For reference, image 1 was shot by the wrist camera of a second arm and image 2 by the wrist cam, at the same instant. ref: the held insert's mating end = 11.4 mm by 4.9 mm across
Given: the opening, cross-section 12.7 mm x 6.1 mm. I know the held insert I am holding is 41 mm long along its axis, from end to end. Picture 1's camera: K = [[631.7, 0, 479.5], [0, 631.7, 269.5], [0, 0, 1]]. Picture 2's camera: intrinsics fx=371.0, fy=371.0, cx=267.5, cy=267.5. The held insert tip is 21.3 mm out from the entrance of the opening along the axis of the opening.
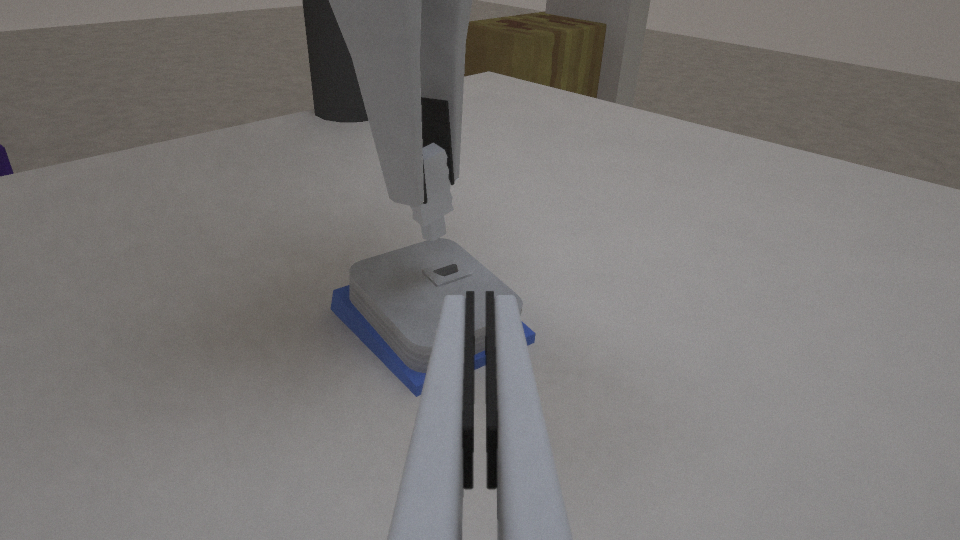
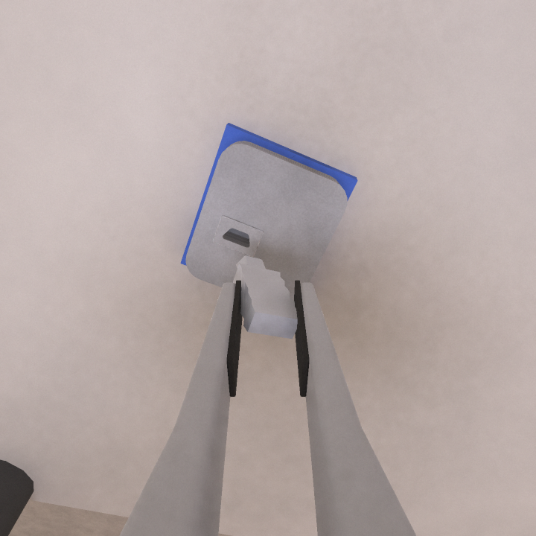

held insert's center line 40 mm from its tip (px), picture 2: [273, 324]
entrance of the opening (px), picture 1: [447, 270]

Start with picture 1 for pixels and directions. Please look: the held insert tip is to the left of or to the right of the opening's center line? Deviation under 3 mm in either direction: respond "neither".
left

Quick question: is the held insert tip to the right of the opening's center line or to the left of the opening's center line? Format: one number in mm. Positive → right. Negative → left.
-6

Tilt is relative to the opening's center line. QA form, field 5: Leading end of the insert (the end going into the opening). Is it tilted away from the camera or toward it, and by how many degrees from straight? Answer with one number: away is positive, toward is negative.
9.0°

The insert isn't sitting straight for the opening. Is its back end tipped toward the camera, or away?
Toward
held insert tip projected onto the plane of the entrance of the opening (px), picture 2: [254, 243]
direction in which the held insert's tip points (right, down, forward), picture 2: [-0.20, -0.47, 0.86]
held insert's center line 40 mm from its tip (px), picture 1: [424, 156]
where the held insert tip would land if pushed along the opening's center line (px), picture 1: [432, 275]
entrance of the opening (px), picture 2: [237, 237]
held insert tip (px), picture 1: [436, 235]

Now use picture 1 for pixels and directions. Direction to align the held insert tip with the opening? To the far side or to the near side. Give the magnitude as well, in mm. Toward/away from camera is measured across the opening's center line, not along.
far side, 5 mm

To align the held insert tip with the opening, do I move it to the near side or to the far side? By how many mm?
far side, 5 mm
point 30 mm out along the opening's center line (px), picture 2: [229, 264]
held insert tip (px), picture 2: [251, 262]
